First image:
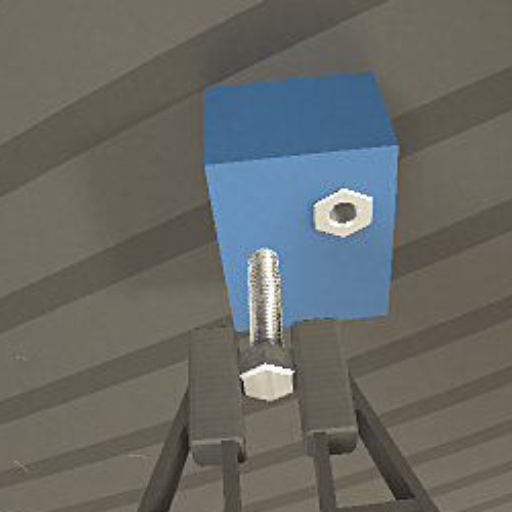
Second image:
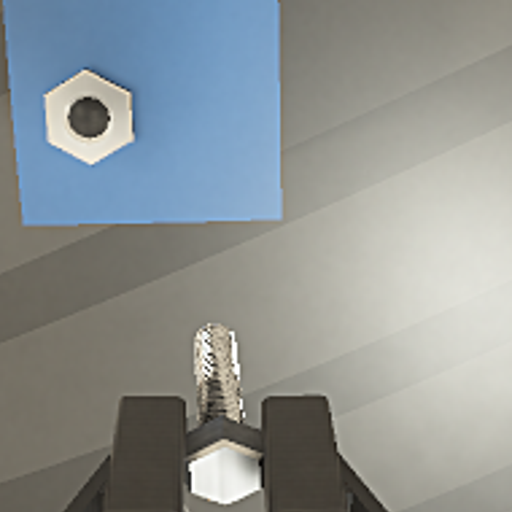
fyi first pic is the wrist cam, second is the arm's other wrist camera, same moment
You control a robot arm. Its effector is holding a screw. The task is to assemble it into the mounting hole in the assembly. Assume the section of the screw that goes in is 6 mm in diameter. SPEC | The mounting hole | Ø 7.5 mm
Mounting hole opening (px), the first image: (343, 214)
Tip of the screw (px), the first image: (263, 258)
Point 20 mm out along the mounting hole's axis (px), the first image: (356, 272)
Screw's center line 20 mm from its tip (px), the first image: (266, 336)
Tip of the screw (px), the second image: (214, 339)
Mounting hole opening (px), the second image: (88, 119)
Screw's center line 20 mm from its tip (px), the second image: (221, 422)
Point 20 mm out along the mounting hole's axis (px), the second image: (71, 156)
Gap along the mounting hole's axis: 34.4 mm
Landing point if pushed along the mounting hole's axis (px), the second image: (214, 244)
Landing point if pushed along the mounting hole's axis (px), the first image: (253, 150)

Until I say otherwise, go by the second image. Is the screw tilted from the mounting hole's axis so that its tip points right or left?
Left

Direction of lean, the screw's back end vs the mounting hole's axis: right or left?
Right

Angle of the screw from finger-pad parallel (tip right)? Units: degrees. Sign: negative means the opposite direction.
-2.3

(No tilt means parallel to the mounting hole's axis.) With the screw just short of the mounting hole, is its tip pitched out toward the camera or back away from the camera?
Out toward the camera

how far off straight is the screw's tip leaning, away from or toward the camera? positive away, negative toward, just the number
-2.4°

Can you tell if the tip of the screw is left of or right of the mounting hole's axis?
Right

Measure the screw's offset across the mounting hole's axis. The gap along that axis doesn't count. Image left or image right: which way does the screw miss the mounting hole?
Image right

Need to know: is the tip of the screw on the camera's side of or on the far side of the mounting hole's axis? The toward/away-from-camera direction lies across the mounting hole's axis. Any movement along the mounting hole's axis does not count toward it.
Far side

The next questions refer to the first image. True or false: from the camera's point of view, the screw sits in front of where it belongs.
True
